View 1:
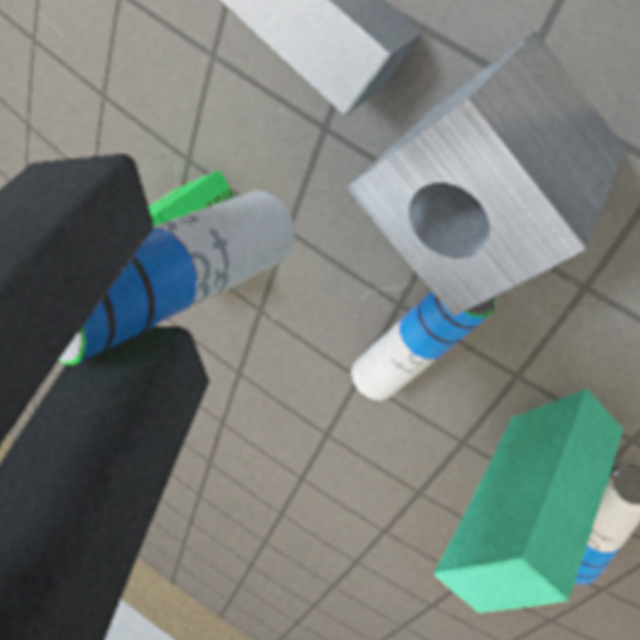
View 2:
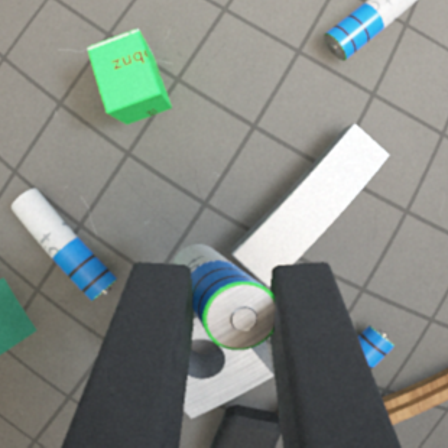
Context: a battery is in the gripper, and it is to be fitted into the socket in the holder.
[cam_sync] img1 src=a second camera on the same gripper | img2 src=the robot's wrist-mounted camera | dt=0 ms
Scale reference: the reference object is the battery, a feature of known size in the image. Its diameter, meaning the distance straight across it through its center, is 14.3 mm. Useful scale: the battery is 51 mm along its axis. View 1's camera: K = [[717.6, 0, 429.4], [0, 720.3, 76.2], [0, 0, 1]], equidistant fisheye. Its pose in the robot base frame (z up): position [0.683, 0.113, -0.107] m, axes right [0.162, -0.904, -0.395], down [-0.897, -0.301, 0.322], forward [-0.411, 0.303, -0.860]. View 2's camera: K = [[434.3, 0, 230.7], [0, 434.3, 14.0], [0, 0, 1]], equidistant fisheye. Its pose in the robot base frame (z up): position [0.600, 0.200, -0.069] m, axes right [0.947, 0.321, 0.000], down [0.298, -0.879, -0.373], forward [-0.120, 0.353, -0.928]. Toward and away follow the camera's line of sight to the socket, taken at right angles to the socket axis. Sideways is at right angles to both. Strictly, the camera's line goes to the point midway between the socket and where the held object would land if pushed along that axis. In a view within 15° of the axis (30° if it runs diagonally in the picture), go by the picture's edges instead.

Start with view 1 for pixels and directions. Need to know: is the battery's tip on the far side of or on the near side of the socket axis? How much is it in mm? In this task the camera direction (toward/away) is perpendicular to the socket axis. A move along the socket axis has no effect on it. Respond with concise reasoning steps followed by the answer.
View 1: leading end at (265, 227), socket at (448, 221)
View 2: leading end at (197, 267), socket at (201, 359)
Let g be the gap along the axis, d the offset away from view 1's camera, and s the offset to the right in view 1
s ≈ -22.7 mm
In view 1 it looks 22.2 mm out along the axis: 0.62 g + 0.78 d + 0.12 s = 22.2
In view 2 it looks -27.3 mm out along the axis: 0.41 g - 0.57 d + 0.71 s = -27.3
Solving: g = 8.1 mm, d = 25.5 mm
So: 25.5 mm to the far side
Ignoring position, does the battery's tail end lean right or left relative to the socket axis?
Left
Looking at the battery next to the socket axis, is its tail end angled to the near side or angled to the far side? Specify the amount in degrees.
9° to the near side
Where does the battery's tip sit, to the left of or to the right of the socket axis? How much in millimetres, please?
22.7 mm left
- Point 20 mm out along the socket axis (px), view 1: (398, 285)
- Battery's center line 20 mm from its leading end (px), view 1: (193, 258)
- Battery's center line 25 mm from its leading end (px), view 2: (214, 287)
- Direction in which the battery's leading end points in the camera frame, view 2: [-0.23, 0.36, 0.90]
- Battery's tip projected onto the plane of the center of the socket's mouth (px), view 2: (199, 262)
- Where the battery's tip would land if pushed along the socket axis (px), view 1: (289, 207)
